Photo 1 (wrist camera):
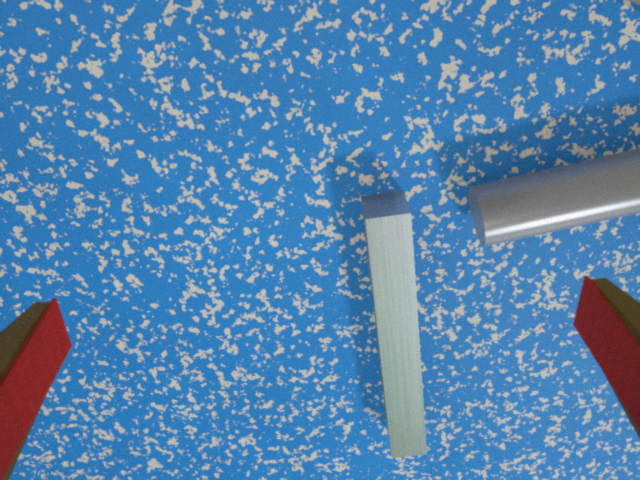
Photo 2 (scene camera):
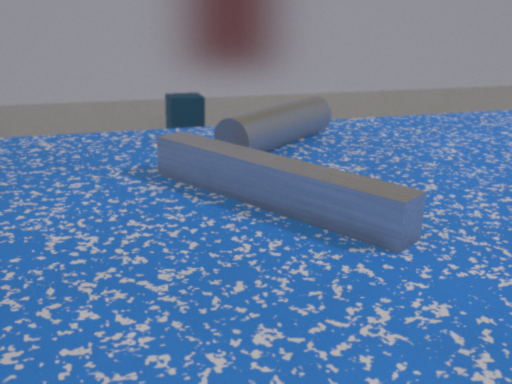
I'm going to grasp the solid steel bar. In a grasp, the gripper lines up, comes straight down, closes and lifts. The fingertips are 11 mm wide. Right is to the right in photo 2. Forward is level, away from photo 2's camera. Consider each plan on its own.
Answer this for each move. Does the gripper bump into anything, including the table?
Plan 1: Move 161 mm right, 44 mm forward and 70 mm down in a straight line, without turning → No.
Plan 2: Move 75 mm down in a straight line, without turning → No.
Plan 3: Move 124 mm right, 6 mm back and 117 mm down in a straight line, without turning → Yes.
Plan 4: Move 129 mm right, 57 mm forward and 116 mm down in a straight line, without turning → Yes.
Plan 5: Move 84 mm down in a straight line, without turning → No.
